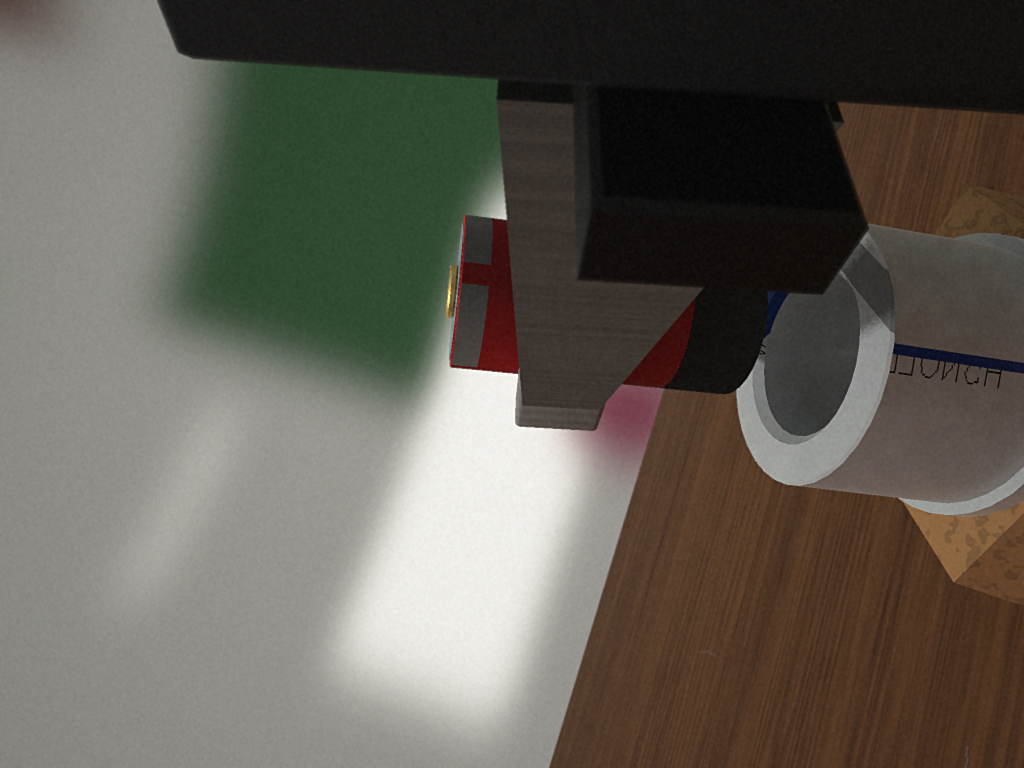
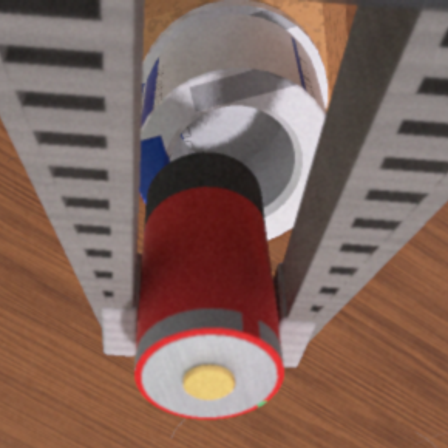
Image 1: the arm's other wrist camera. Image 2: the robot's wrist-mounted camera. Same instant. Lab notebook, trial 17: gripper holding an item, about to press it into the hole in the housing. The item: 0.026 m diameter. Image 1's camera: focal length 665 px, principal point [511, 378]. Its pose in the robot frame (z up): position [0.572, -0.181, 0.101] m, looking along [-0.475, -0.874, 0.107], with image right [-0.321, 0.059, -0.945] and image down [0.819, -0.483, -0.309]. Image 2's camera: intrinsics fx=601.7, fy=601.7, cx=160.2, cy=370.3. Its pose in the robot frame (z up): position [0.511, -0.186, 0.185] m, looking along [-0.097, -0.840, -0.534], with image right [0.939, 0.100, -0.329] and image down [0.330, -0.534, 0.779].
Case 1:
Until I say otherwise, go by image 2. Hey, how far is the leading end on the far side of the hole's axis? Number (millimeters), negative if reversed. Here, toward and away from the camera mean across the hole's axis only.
1.5

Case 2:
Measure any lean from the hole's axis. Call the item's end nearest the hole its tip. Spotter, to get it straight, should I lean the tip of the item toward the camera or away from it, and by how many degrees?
Away from the camera, 2°

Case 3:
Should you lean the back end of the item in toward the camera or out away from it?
toward
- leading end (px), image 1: [732, 322]
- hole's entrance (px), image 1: [798, 352]
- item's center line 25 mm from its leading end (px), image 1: [597, 307]
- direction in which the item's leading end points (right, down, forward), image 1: [0.99, 0.10, 0.12]
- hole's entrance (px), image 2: [232, 169]
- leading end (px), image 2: [203, 202]
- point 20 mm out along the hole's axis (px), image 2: [234, 222]
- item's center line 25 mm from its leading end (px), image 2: [205, 279]
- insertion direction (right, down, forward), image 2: [0.05, -0.77, 0.64]
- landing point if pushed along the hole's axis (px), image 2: [203, 177]
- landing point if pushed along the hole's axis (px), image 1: [784, 330]
